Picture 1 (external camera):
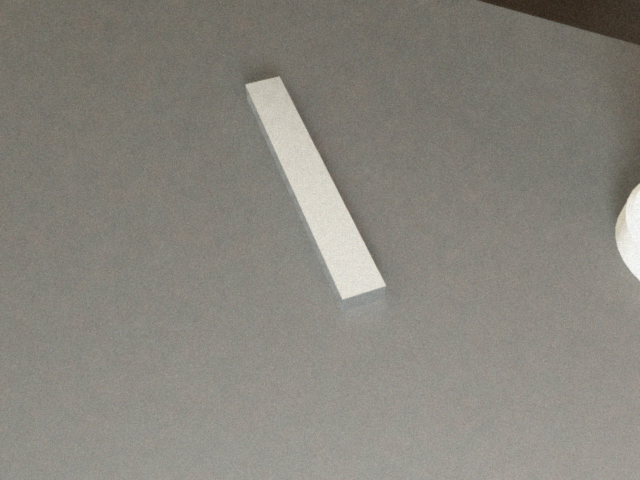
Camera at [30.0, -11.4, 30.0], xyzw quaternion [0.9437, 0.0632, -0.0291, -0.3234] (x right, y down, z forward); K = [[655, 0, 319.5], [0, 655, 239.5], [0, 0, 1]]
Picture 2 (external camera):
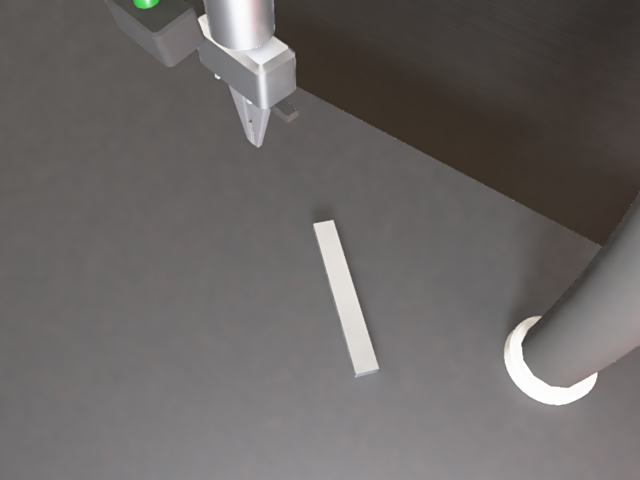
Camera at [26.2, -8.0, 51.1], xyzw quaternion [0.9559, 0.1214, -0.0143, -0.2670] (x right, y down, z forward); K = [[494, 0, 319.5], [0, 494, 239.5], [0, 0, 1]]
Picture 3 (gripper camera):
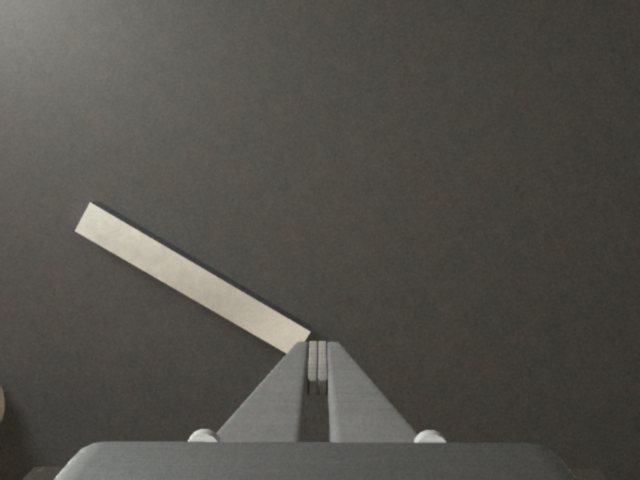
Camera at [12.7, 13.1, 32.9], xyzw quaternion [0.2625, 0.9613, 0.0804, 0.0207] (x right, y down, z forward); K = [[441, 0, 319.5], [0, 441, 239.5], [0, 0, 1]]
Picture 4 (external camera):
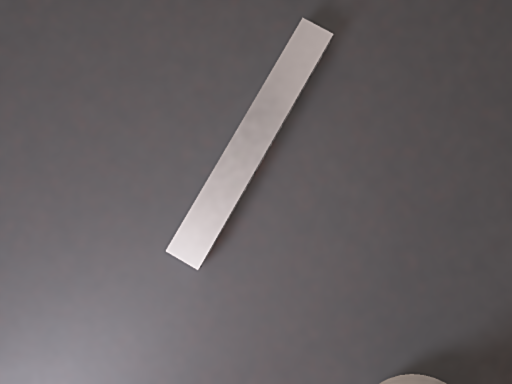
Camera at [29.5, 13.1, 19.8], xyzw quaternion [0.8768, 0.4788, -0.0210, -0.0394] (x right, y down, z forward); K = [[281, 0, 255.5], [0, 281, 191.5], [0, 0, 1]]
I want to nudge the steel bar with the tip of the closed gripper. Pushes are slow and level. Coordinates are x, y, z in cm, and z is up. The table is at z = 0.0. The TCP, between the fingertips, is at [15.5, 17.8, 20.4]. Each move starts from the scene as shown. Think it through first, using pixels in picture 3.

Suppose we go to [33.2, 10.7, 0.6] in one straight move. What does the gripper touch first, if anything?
Path of the gripper's tip: [317, 348] to [68, 277]
Height above the table: 20.4 cm to 0.6 cm
Nothing is in the way.
Answer: Nothing

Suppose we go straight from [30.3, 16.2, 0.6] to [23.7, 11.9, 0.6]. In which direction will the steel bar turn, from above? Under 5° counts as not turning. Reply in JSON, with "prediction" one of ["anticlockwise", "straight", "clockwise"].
Center of mass: [197, 280]
Path: [141, 319] to [182, 227]
Looking along the push, its line passes 2.6 cm left of the center of mass.
Pushing on the left turns it clockwise.
Answer: {"prediction": "clockwise"}

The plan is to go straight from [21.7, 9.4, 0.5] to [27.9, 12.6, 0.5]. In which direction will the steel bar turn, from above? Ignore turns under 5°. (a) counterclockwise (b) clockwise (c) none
Center of mass: [197, 280]
Path: [186, 184] to [142, 263]
Looking along the push, its line passes 4.2 cm right of the center of mass.
Pushing on the right turns it counterclockwise.
Answer: a
